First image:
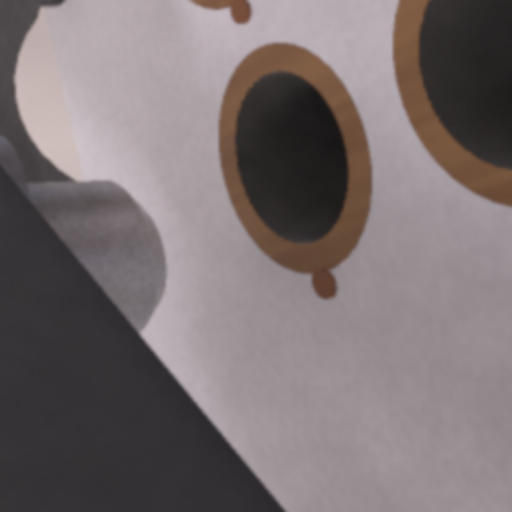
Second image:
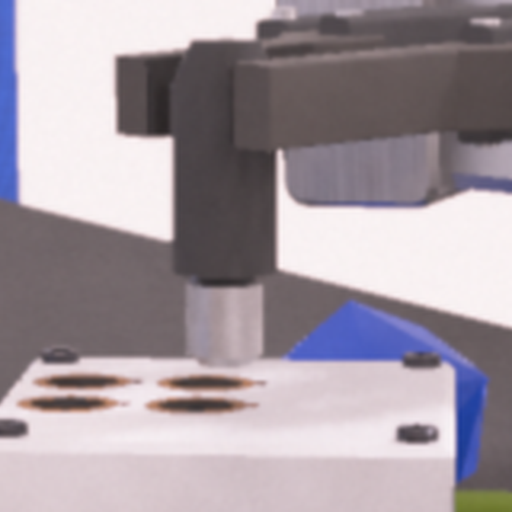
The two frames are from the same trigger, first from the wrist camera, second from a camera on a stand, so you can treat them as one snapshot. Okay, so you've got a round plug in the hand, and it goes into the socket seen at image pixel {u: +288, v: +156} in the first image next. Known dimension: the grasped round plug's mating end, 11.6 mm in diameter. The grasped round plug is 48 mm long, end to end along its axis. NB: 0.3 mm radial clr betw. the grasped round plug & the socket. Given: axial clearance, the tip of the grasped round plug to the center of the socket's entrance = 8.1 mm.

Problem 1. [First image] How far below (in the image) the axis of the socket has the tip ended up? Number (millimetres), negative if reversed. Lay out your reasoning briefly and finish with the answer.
Tip at [136, 256], socket at [288, 156]
Gap along the axis ≈ 8.1 mm
Pushed straight in, it lands at [239, 251]
Its miss has a component of 92.9 px down in the image
Scale that way ≈ 13.93 px/mm
Offset = 92.9 / 13.93 = 6.7 mm
So: +6.7

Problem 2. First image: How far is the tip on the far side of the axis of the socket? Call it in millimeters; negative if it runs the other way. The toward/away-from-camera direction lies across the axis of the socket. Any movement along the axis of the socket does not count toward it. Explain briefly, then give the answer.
The first image: tip at [136, 256], socket at [288, 156]
The second image: tip at [224, 363], socket at [196, 405]
Let g be the gap along the axis, d the offset away from the first image's camera, and s the offset downward in the first image
s ≈ 6.7 mm
In the first image it looks 10.8 mm out along the axis: 0.83 g + 0.56 d - 0.02 s = 10.8
In the second image it looks 6.3 mm out along the axis: 0.98 g - 0.17 d - 0.05 s = 6.3
Solving: g = 8.1 mm, d = 7.5 mm
So: +7.5

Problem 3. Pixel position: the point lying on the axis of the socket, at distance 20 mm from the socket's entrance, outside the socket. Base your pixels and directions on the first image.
[14, 168]

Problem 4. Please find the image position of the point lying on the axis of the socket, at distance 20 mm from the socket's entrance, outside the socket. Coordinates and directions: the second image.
[196, 276]

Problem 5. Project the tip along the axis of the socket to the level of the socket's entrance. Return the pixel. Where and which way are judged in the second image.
[224, 416]
